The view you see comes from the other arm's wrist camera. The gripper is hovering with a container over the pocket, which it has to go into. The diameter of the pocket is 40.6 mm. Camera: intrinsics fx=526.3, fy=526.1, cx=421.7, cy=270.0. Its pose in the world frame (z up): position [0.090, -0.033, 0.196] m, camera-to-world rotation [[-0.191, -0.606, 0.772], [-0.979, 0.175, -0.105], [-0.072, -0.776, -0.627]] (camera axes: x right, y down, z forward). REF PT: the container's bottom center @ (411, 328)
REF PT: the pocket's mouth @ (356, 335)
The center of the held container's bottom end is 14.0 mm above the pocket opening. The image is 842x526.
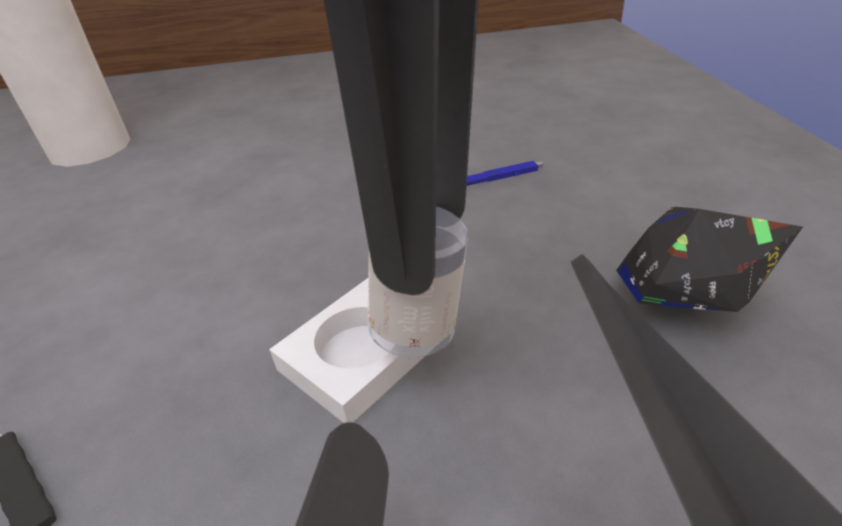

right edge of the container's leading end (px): (448, 326)
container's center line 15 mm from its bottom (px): (413, 303)
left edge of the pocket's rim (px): (313, 343)
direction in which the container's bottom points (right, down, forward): [-0.07, 0.80, 0.60]
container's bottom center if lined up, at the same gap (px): (351, 314)
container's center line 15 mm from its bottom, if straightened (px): (408, 303)
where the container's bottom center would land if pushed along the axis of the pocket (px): (413, 350)
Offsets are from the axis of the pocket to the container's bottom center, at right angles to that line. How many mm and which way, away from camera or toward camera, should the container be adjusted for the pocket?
15.9 mm away from the camera.
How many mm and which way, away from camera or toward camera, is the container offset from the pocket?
15.9 mm toward the camera.
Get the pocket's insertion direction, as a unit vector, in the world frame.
[0.00, 0.00, -1.00]
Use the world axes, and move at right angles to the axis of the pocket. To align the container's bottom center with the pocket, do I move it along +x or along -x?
+x
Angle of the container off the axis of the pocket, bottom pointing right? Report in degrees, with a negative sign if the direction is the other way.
-8
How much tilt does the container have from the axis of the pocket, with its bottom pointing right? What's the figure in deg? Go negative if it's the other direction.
-8
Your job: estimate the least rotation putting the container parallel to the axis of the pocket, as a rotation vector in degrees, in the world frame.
[-8, 0, 0]
